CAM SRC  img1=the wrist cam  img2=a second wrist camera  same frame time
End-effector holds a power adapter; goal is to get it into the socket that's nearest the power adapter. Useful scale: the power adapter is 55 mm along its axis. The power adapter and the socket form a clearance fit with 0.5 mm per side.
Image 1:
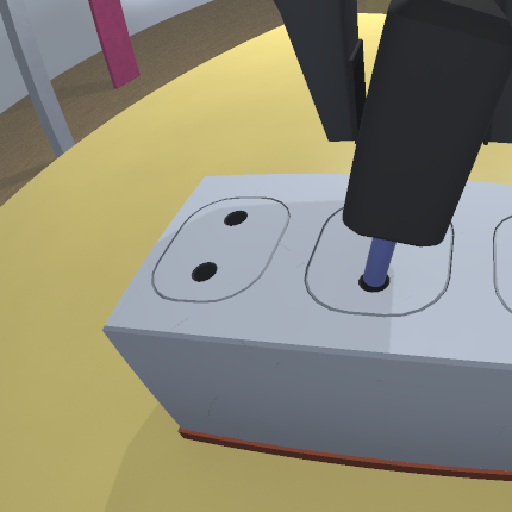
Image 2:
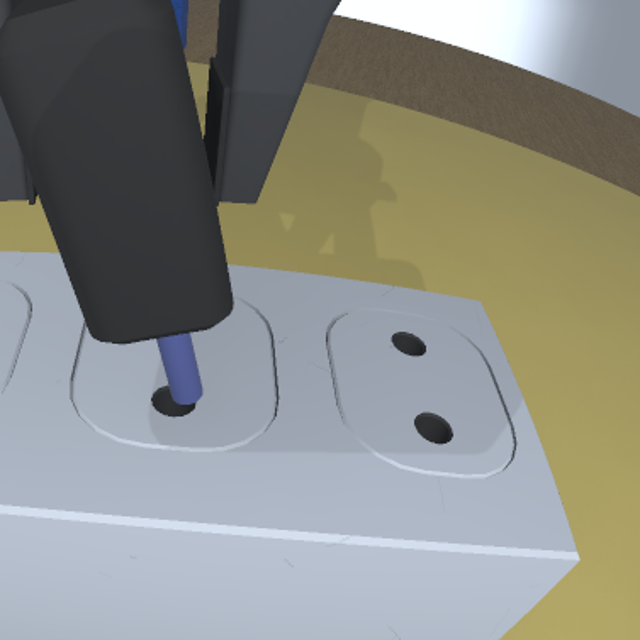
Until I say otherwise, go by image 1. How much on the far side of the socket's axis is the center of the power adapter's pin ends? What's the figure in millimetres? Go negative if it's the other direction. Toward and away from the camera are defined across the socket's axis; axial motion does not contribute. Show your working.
Image 1: tip at [377, 248], socket at [382, 249]
Image 2: tip at [184, 351], socket at [177, 355]
Let g be the gap along the axis, d the offset away from image 1's camera, and s the offset to the right in image 1
s ≈ -1.0 mm
In image 1 it looks 0.3 mm out along the axis: 0.76 g + 0.65 d = 0.3
In image 2 it looks 0.8 mm out along the axis: 0.76 g - 0.64 d - 0.15 s = 0.8
Solving: g = 0.6 mm, d = -0.3 mm
So: -0.3
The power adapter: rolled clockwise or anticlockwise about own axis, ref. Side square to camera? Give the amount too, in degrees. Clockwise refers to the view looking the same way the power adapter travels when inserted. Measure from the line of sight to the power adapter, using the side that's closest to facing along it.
anticlockwise, 6°
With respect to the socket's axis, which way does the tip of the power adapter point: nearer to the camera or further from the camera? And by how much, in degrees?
further, 2°
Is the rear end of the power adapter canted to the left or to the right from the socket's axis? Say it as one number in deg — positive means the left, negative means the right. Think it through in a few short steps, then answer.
Tip at [377, 248]
50 mm back along its center line: [445, 13]
If it were straight, that would be at [361, 4]
The difference has a component of 83.6 px to the right
At about 6.75 px/mm, that's 83.6 / 6.75 = 12.4 mm
Its rear end leans asin(12.4 / 50) = 14° that way, so its tip points to the left
So: -14
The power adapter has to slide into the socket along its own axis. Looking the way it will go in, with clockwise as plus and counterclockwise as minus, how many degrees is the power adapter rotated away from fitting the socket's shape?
-6°
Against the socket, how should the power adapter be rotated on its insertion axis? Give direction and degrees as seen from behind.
Clockwise 6°
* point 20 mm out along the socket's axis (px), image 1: [376, 168]
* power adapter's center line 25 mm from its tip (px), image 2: [146, 205]
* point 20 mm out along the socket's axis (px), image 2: [186, 240]
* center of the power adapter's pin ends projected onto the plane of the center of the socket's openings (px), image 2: [183, 354]
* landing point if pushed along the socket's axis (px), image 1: [377, 250]
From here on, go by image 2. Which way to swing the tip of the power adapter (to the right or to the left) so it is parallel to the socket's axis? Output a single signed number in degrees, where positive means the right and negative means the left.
-14
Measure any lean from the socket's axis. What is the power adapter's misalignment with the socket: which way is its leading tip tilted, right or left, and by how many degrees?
Right, 14 degrees
